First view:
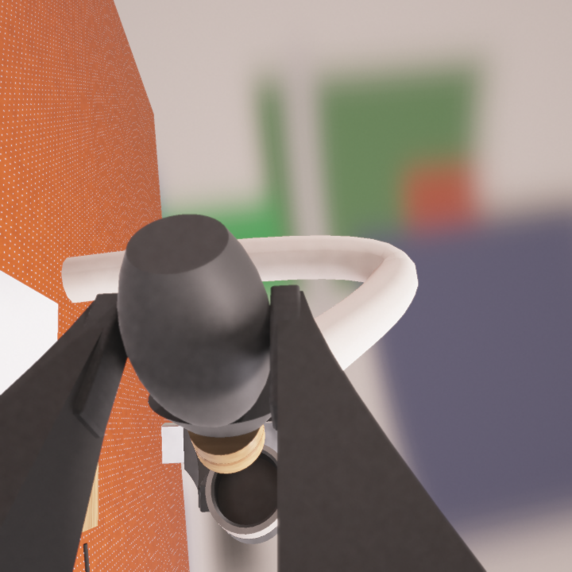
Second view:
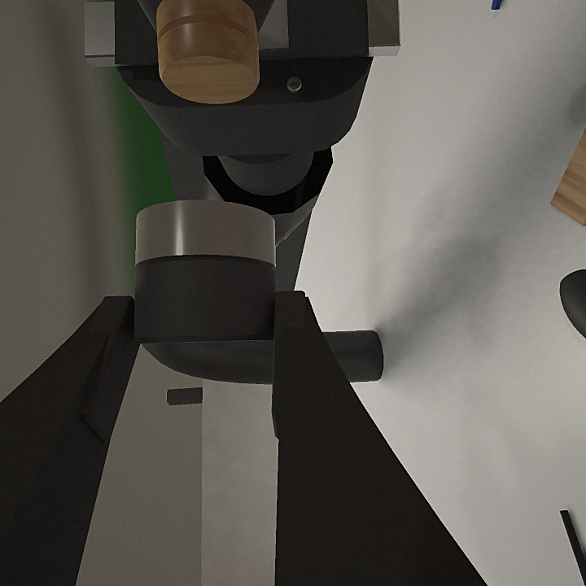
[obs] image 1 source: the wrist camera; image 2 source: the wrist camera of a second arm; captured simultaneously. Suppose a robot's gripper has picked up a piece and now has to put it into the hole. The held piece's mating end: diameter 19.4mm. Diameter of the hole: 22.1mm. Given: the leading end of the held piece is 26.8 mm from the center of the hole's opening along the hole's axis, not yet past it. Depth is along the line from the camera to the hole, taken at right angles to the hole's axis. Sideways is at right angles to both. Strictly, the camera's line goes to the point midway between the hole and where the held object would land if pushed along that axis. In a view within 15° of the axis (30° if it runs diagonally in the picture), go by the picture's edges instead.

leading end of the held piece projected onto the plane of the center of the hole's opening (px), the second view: (211, 214)
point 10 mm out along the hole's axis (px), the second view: (207, 176)
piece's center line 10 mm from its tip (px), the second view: (208, 31)
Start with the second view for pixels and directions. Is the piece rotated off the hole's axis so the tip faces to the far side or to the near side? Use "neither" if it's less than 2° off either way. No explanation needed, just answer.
far side
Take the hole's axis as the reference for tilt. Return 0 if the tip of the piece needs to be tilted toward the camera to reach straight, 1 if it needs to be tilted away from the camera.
0
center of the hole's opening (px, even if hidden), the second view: (208, 223)
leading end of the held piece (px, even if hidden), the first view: (230, 439)
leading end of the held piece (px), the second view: (210, 82)
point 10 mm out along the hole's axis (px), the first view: (243, 476)
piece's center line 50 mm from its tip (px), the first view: (198, 317)
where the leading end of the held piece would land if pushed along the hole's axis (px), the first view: (242, 466)
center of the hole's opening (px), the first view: (247, 484)
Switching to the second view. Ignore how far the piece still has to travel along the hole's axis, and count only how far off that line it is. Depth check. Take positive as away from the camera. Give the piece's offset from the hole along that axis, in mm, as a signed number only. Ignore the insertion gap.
-6.1
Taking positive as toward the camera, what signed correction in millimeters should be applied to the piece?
-6.1 mm
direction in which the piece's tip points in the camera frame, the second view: [0.04, 1.00, 0.02]
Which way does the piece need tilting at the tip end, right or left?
Left
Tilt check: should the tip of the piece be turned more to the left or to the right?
left
